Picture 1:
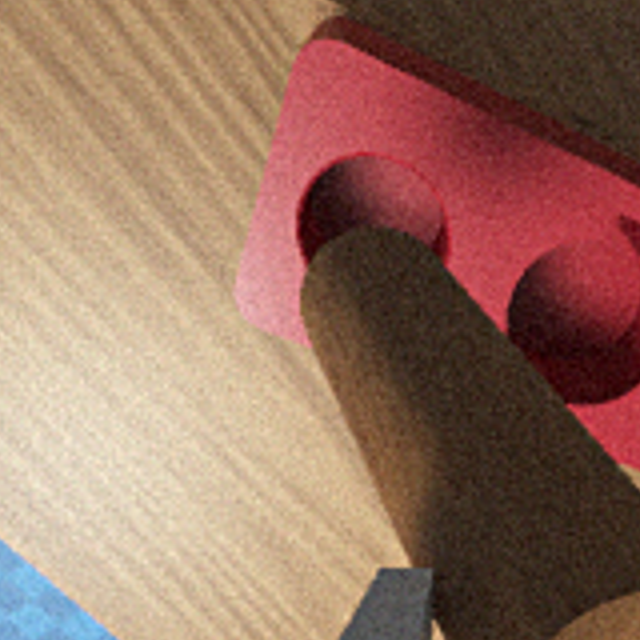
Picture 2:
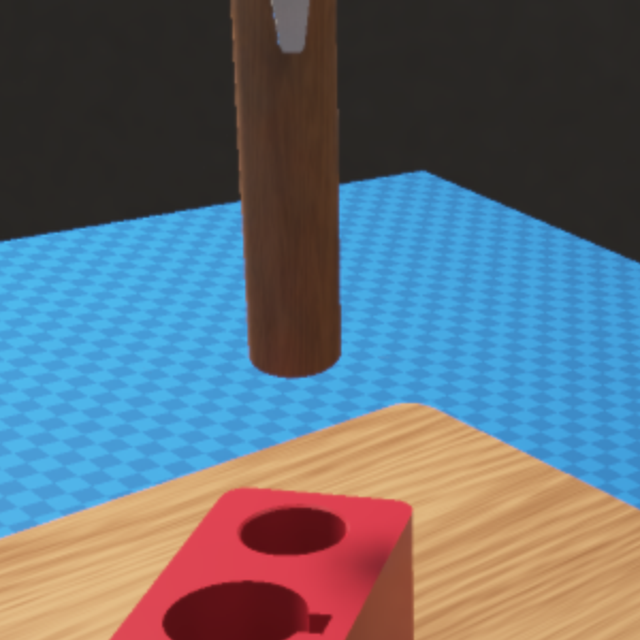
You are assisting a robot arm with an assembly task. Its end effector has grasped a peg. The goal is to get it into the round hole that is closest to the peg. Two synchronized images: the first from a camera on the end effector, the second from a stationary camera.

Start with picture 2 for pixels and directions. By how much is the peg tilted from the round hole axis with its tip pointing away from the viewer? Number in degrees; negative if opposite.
12

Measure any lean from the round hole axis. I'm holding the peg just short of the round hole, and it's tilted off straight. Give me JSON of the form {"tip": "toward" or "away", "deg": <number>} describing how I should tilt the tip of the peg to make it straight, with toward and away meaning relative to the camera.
{"tip": "toward", "deg": 12}

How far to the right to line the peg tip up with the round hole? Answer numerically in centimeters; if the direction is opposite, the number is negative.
-0.23

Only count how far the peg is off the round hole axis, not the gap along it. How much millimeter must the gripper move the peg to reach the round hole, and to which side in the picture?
2.3 mm to the left

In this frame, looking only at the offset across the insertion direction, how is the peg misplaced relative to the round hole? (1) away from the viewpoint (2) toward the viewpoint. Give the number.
2
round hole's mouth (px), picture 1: (375, 236)
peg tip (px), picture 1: (378, 306)
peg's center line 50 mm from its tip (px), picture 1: (441, 404)
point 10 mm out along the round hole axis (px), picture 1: (374, 246)
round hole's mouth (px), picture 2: (293, 529)
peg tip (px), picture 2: (295, 352)
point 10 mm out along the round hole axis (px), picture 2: (292, 502)
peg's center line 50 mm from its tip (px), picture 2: (290, 218)
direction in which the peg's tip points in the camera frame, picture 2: [-0.08, 0.86, 0.50]
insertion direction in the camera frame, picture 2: [-0.04, 0.95, 0.32]
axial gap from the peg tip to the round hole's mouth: 6.46 cm
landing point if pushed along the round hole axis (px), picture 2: (300, 531)
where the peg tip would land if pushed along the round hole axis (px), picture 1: (382, 227)
